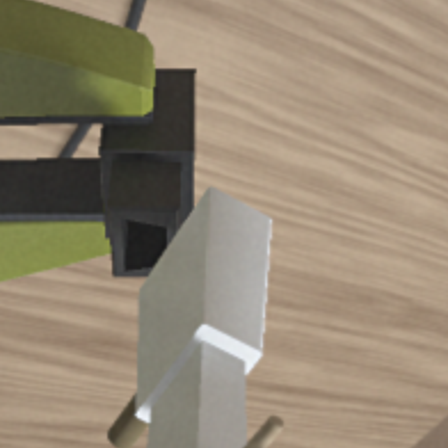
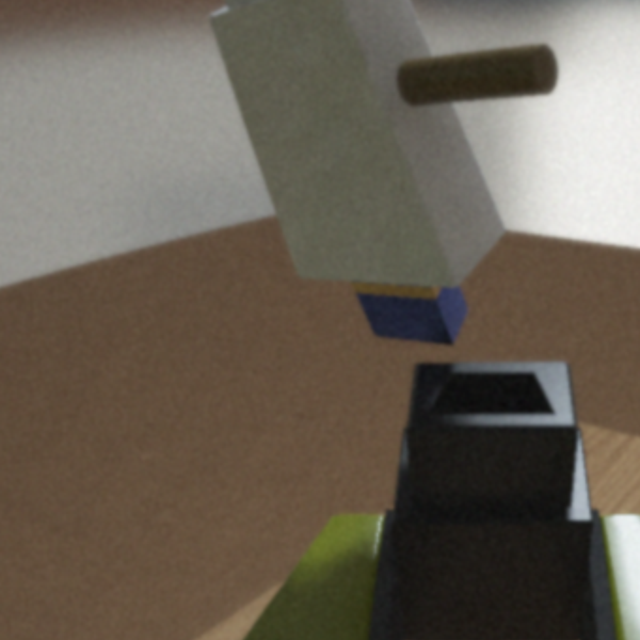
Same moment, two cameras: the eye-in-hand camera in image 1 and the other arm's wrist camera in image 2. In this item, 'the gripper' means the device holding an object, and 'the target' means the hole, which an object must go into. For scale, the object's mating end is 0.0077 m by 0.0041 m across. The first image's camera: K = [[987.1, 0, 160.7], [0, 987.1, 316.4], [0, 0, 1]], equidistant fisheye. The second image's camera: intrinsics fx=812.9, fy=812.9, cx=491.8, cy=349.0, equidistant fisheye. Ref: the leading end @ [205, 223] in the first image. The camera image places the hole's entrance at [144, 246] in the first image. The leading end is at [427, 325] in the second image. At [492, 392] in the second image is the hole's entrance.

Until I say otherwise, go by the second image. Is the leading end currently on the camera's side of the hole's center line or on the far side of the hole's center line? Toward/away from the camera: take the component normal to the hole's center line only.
far side

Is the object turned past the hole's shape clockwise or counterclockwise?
clockwise

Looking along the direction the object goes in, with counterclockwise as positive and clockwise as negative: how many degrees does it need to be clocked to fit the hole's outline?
29.2°

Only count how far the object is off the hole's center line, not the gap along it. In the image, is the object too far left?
Yes

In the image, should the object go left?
No
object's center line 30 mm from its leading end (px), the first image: [196, 402]
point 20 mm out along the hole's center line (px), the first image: [135, 391]
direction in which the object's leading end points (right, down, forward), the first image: [0.06, -0.58, 0.81]
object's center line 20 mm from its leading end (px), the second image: [334, 90]
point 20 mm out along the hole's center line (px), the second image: [492, 125]
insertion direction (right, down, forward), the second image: [0.00, 0.82, 0.58]
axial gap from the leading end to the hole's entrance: 1 mm
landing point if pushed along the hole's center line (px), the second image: [427, 338]
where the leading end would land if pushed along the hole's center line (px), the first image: [205, 215]
